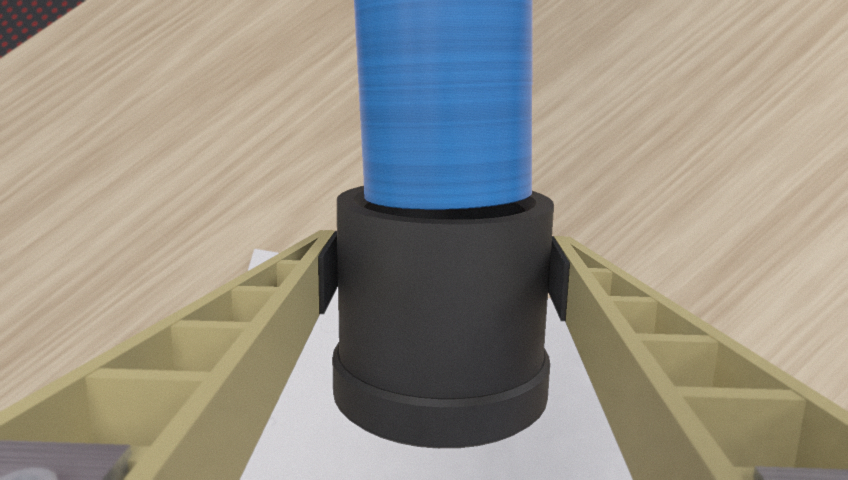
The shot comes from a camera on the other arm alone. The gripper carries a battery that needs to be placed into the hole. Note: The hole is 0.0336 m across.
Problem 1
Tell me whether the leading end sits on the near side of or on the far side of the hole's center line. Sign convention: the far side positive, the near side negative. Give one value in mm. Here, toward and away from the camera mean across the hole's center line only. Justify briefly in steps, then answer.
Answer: Leading end at (447, 195), hole at (444, 198)
Gap along the axis ≈ 1.9 mm
Pushed straight in, it lands at (447, 204)
Its miss has a component of 6.0 px to the near side
Scale that way ≈ 1.02 px/mm
Offset = 6.0 / 1.02 = 5.9 mm
Final answer: -5.9
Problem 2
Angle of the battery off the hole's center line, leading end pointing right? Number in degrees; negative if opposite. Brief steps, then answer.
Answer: Leading end at (447, 195)
30 mm back along its center line: (443, 37)
If it were straight, that would be at (452, 37)
The difference has a component of 8.3 px left
At about 5.34 px/mm, that's 8.3 / 5.34 = 1.6 mm
Its back end leans asin(1.6 / 30) = 3° that way, so its leading end points right
Final answer: 3
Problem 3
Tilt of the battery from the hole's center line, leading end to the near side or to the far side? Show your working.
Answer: If it were straight, the battery would be seen about 79° from end-on
It's seen about 81° from end-on
Its back end leans 81 - 79 = 2° to the far side, so its leading end points to the near side
Final answer: Near side
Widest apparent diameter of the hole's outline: 163 px
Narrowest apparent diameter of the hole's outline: 33 px
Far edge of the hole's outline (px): (445, 183)
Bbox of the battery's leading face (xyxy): [364, 183, 531, 210]
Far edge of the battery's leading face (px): (448, 183)
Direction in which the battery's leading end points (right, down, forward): [0.03, 0.97, 0.22]
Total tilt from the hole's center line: 4°
